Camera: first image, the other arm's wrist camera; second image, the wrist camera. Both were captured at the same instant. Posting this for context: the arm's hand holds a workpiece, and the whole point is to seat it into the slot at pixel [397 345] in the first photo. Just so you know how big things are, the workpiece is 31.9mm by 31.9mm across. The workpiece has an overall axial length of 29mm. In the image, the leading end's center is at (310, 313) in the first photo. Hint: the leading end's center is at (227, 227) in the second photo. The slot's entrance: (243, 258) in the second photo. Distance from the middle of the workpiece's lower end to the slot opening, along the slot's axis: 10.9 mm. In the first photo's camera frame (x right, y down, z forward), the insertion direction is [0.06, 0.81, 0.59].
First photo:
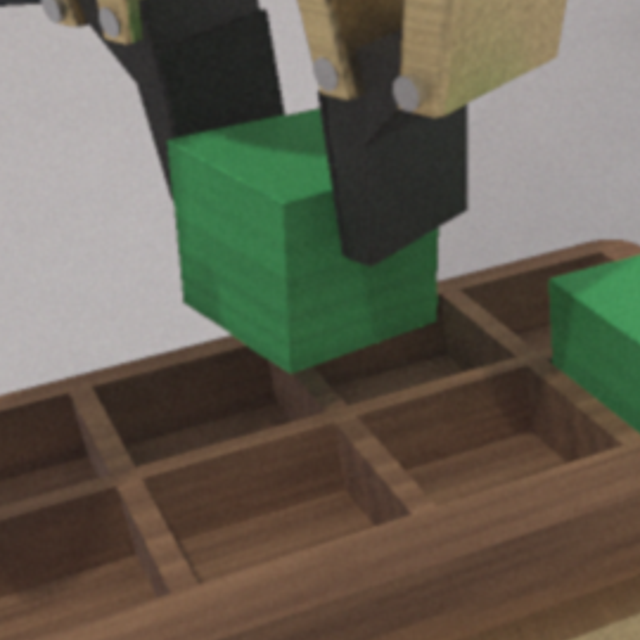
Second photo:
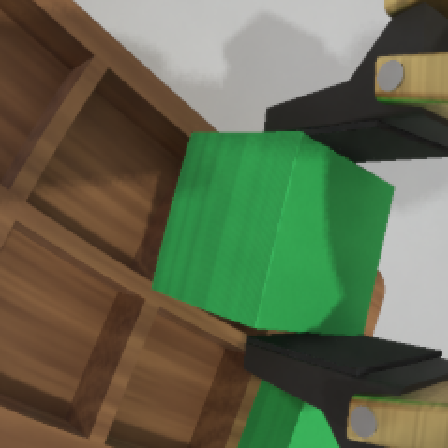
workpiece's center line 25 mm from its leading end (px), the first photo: (305, 176)
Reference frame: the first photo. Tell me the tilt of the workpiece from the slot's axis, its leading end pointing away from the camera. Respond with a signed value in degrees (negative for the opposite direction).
3
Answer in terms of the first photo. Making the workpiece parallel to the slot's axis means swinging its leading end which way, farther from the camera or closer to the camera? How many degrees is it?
closer, 3°
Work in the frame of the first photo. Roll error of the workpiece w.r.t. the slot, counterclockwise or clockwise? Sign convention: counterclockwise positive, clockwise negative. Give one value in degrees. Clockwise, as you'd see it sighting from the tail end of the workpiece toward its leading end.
17
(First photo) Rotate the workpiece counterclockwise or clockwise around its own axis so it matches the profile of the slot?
clockwise
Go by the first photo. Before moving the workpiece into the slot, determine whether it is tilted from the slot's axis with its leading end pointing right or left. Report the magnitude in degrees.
left, 7°
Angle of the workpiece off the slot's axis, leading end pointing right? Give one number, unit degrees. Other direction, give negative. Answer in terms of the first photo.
-7
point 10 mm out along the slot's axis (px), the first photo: (391, 296)
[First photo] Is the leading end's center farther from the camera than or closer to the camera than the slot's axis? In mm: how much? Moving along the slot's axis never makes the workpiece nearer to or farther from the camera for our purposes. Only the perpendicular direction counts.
closer, 5 mm
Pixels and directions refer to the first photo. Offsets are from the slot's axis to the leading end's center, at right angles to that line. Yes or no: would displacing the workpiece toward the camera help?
No
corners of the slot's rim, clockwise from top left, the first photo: (284, 335), (441, 293), (517, 356), (347, 406)
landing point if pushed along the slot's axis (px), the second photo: (198, 227)
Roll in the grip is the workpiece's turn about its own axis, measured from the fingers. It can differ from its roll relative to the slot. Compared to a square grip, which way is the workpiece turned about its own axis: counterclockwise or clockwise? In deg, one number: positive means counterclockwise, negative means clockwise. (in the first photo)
-8
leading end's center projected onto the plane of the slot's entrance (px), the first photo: (319, 367)
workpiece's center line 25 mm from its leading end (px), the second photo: (317, 244)
